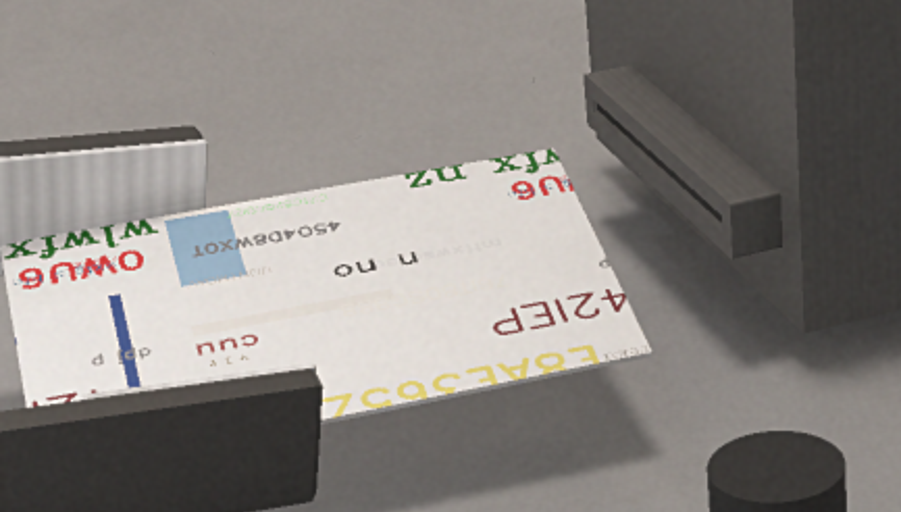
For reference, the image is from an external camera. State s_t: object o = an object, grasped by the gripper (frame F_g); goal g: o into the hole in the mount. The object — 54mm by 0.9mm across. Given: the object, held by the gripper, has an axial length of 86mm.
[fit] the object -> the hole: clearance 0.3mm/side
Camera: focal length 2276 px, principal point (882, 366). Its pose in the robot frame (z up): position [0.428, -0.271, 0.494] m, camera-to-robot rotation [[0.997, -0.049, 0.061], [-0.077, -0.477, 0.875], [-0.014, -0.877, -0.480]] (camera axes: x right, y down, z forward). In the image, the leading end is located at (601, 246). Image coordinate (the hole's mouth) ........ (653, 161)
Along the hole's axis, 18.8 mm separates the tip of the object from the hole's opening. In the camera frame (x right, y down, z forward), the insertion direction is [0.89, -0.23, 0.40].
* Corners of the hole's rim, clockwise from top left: (595, 104), (718, 215), (718, 224), (595, 112)
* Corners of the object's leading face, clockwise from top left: (556, 152), (650, 345), (650, 350), (557, 157)
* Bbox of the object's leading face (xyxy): [556, 152, 650, 350]
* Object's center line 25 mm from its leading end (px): (441, 277)
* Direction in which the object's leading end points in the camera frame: [0.93, -0.20, 0.31]
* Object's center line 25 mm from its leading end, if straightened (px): (445, 282)
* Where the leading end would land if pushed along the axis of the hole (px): (712, 221)
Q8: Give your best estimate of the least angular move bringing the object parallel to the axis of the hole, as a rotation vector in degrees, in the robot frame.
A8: [0, 1, 6]
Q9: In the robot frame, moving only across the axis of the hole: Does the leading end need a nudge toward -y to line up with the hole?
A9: No
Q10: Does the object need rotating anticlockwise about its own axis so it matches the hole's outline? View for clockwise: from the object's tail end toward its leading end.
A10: Yes
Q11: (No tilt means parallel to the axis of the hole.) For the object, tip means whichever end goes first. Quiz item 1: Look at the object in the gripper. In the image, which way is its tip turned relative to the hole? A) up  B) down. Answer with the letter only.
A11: B
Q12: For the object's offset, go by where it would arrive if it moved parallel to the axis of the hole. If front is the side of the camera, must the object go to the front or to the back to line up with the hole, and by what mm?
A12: To the back, 21.3 mm.
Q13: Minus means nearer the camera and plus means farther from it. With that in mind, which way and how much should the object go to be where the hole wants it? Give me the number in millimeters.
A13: +21.3 mm
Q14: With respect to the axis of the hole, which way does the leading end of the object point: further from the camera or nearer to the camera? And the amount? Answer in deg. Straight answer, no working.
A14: 5.5 degrees nearer
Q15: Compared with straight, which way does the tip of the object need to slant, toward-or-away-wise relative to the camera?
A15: Away from the camera
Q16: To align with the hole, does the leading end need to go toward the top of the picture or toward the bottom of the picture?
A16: Up
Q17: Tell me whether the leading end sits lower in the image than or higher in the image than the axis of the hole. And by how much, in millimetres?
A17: 11.5 mm lower
